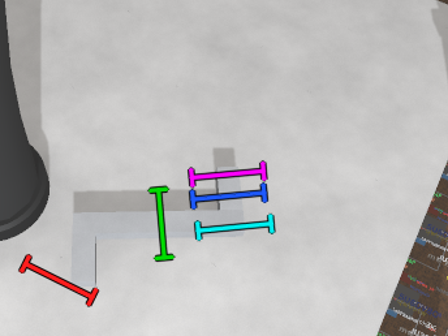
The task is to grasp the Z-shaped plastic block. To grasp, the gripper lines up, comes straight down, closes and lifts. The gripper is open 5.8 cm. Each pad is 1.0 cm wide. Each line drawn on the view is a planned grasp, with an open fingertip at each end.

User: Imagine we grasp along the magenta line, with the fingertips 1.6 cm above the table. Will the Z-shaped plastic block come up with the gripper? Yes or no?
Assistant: No
